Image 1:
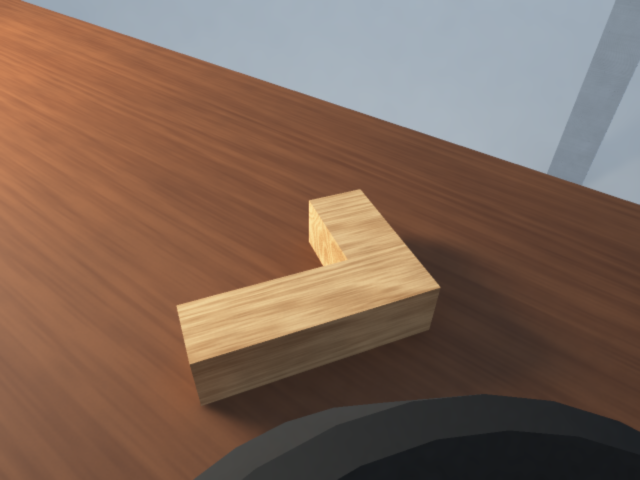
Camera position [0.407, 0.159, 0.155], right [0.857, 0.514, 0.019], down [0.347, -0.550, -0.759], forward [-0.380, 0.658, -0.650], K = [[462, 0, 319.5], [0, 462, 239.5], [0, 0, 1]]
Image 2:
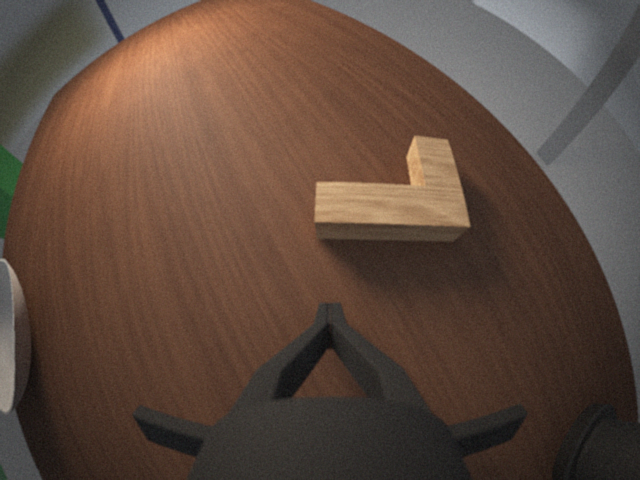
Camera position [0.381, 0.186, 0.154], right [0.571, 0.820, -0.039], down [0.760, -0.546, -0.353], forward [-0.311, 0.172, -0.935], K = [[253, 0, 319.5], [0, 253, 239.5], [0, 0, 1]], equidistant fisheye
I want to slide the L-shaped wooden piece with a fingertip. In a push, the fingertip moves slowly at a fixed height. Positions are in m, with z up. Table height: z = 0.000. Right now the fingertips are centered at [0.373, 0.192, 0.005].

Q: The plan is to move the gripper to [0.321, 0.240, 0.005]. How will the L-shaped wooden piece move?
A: It slides, and turns clockwise by about 25° (seen from above).
